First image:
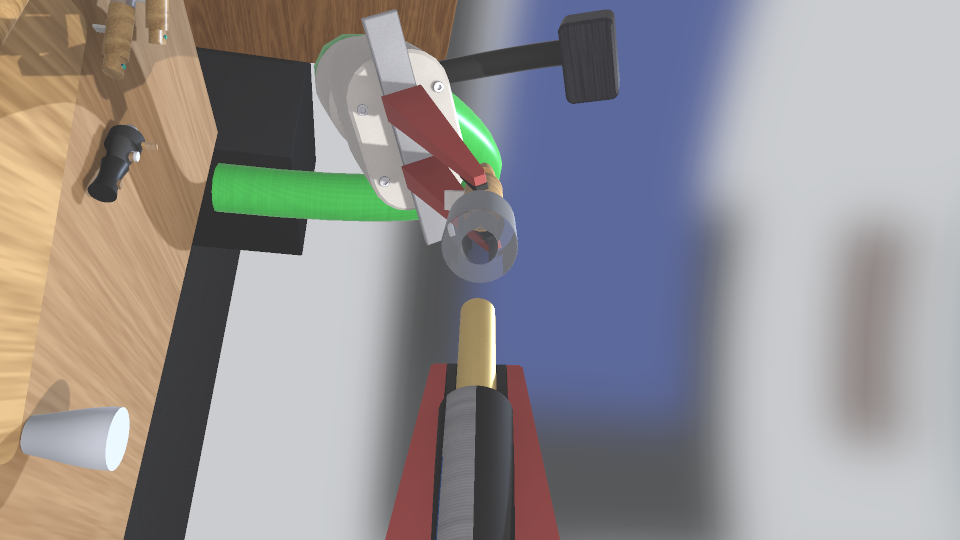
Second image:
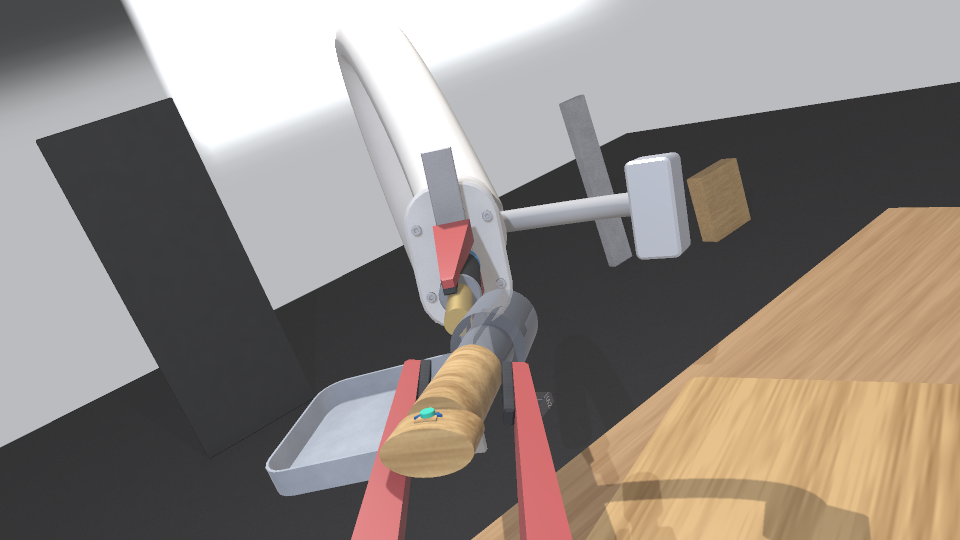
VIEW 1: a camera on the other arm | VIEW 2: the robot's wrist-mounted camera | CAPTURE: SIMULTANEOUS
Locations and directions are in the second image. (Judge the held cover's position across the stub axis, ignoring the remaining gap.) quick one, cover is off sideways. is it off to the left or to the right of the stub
to the right
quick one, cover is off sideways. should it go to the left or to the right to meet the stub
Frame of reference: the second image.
to the left
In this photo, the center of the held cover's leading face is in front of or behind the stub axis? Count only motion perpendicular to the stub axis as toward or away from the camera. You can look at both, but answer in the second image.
In front
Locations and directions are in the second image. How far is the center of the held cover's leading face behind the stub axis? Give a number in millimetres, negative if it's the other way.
-2
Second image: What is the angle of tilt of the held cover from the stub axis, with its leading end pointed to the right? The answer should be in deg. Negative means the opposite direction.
+13
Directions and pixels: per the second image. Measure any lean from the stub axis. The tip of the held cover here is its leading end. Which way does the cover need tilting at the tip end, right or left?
Left
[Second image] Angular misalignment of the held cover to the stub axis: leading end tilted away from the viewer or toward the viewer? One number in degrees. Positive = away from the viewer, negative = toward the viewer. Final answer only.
-1
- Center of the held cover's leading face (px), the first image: [479, 247]
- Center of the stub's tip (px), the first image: [477, 312]
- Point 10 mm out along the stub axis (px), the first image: [478, 291]
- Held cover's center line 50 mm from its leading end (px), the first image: [482, 204]
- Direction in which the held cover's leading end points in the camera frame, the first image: [-0.02, 0.31, -0.95]
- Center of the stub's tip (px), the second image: [458, 322]
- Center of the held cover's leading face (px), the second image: [504, 321]
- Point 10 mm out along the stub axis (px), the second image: [457, 331]
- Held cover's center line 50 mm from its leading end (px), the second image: [465, 386]
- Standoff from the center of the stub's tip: 10 mm
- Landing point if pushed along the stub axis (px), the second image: [502, 313]
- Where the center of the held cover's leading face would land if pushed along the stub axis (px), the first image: [479, 266]
